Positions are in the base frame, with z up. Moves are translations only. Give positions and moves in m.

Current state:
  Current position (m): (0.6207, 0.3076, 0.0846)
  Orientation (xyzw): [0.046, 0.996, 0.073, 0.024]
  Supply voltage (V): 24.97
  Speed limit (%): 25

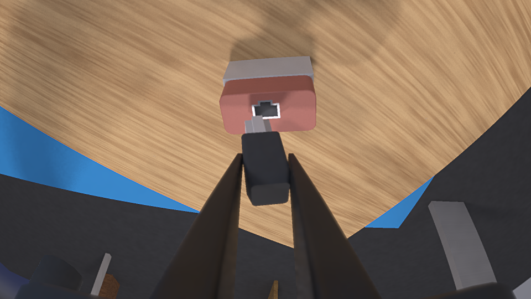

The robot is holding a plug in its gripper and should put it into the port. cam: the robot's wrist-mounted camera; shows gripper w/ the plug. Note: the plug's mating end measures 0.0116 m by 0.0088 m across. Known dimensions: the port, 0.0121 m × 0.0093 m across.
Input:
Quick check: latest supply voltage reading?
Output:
24.97 V

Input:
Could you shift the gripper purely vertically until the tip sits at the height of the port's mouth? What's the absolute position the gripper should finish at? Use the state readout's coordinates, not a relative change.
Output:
(0.6207, 0.3076, 0.0709)
